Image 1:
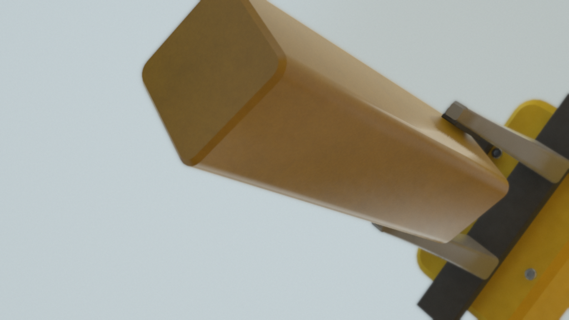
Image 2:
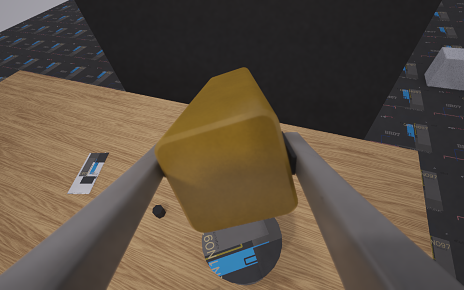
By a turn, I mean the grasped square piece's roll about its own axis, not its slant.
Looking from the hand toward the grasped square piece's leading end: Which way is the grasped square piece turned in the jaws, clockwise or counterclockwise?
Counterclockwise
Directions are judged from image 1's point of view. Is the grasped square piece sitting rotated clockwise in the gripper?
Yes
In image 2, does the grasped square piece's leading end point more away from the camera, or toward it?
Away
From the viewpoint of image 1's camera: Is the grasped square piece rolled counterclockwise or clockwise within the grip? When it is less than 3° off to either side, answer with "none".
Clockwise
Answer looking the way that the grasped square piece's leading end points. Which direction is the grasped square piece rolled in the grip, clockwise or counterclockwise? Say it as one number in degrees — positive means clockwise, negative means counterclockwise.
-16
